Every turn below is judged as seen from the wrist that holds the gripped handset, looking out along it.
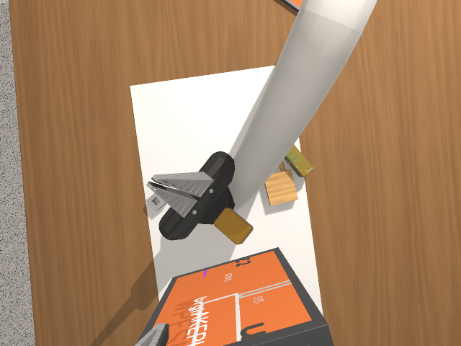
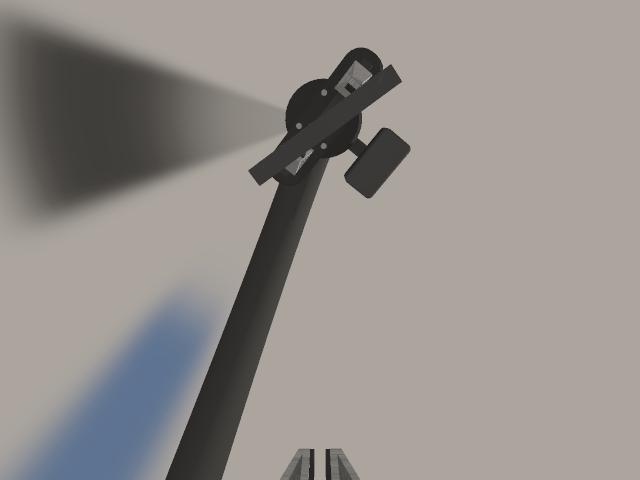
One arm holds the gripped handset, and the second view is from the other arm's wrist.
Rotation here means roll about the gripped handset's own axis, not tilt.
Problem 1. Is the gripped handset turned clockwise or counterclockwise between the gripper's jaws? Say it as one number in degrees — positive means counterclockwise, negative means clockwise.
15.9
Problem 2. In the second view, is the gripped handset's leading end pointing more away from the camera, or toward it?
toward
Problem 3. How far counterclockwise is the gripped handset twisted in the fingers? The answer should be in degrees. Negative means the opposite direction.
15.9
